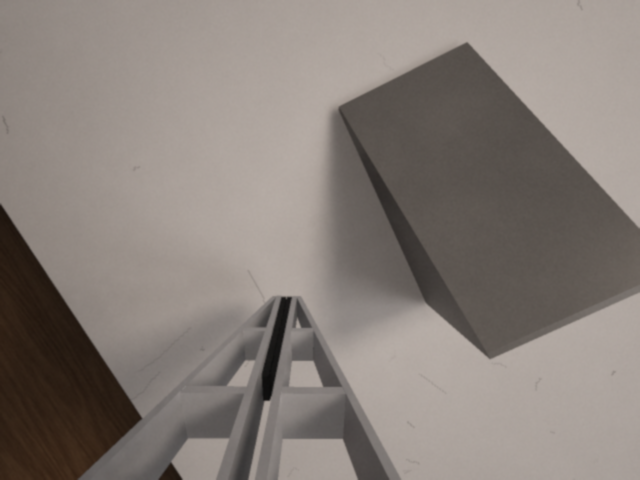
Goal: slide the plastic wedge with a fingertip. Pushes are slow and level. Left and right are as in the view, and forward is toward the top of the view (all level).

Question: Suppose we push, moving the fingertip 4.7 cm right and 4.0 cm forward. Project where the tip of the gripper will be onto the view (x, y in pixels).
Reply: (427, 189)

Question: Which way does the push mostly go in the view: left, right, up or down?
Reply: right

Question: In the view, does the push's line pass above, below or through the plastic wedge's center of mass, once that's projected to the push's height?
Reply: Above it

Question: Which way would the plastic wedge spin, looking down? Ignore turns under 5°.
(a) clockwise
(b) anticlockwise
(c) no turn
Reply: a
